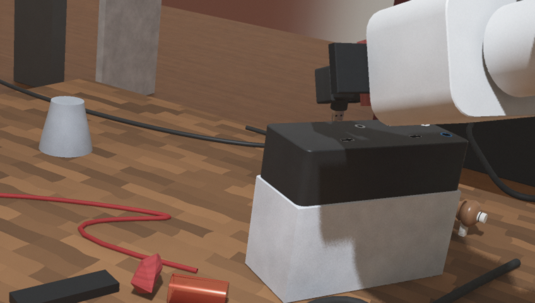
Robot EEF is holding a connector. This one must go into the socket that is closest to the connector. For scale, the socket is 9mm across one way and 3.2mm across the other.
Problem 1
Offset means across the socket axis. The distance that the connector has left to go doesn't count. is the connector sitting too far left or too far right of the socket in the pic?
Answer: too far left

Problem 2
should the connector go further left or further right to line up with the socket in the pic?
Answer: further right
